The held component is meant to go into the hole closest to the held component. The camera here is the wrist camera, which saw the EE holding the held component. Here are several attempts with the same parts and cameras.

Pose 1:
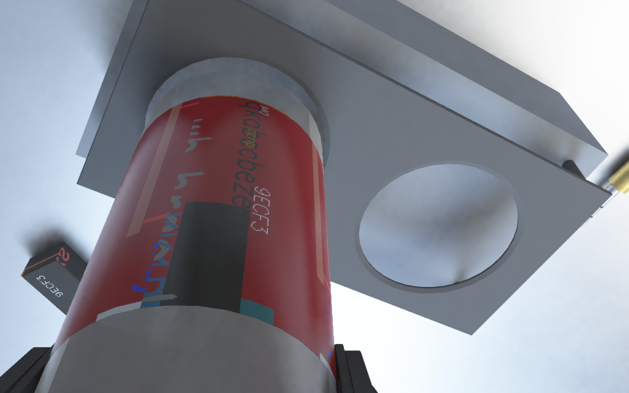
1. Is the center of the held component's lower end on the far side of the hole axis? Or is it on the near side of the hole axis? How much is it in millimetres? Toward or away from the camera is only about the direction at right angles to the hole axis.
1 mm to the far side
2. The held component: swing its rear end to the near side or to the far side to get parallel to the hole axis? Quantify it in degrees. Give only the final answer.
0.0 deg
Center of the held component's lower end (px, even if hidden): (234, 149)
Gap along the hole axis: 3 mm

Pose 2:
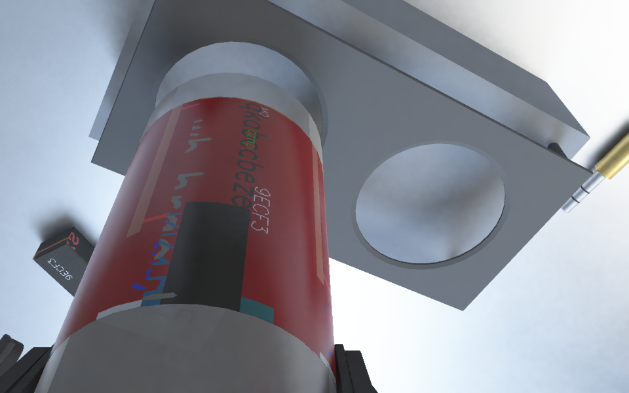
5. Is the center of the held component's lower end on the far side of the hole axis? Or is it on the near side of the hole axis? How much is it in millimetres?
0 mm
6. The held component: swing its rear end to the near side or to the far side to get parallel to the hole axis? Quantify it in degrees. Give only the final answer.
0.0 deg
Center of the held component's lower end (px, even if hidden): (234, 151)
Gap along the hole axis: 20 mm
